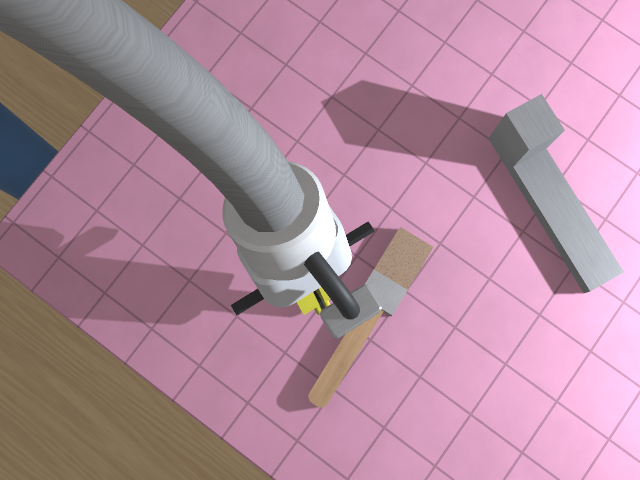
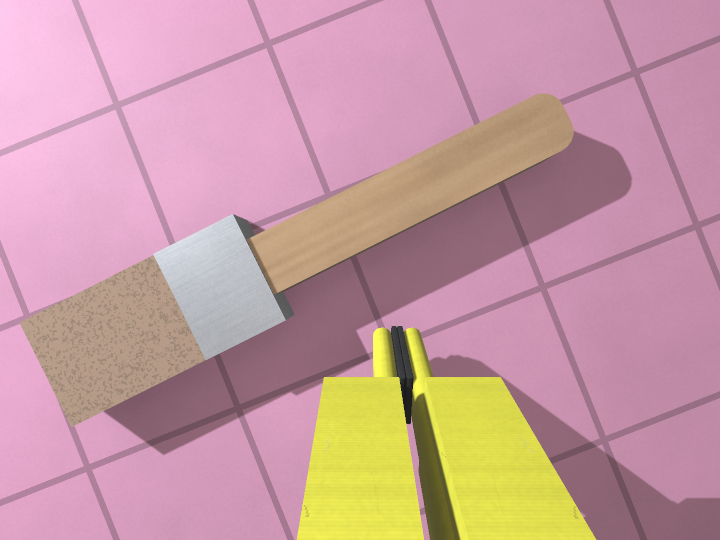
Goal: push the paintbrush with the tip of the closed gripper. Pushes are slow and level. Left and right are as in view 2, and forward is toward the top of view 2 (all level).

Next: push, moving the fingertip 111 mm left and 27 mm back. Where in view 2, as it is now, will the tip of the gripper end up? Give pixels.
[35, 432]

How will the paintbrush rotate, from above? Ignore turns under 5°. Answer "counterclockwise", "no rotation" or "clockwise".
no rotation

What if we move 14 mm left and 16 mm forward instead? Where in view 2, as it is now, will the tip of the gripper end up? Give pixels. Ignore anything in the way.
[349, 292]
